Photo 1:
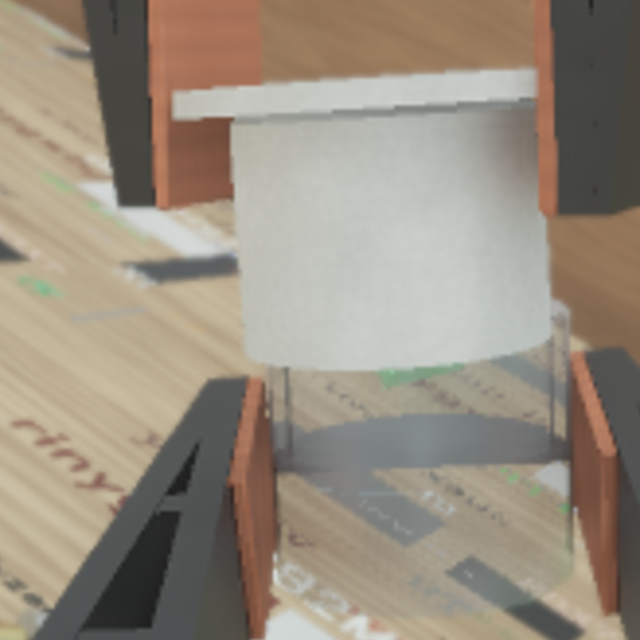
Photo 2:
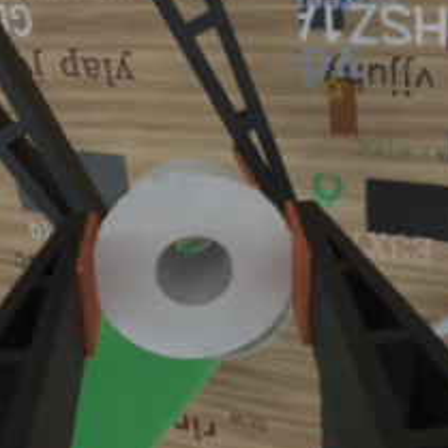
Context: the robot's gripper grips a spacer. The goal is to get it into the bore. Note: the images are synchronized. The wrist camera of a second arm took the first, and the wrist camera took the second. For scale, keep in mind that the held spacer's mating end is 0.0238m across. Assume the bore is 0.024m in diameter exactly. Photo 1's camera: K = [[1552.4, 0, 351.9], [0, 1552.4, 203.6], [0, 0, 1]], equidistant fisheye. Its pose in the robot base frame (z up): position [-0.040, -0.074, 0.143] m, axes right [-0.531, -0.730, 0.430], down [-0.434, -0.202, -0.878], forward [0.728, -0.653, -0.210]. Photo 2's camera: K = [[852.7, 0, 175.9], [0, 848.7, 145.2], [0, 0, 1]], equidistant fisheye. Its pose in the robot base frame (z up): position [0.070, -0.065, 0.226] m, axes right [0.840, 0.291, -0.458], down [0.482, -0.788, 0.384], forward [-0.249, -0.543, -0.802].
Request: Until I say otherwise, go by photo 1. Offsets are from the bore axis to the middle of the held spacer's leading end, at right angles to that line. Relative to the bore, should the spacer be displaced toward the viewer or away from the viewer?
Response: Away from the viewer
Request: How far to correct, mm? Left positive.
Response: -2 mm
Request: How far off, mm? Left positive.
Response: 2 mm
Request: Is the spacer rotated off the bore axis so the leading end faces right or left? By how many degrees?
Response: 1.0 degrees right
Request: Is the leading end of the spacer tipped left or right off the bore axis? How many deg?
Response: 1.0 degrees right
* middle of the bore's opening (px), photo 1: (416, 311)
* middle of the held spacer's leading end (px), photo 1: (398, 341)
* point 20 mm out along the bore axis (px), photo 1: (406, 86)
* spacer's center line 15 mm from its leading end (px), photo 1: (386, 148)
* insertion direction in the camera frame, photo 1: [0.05, 1.00, 0.08]
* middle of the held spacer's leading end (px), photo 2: (187, 221)
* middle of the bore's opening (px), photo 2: (226, 299)
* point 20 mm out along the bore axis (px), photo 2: (234, 355)
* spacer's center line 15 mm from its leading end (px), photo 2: (192, 257)
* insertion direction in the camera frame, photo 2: [-0.02, -0.30, 0.95]
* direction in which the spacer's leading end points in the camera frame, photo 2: [-0.04, -0.30, 0.95]
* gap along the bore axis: 0 mm
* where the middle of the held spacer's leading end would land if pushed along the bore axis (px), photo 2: (187, 220)
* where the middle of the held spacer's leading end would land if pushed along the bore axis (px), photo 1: (398, 346)
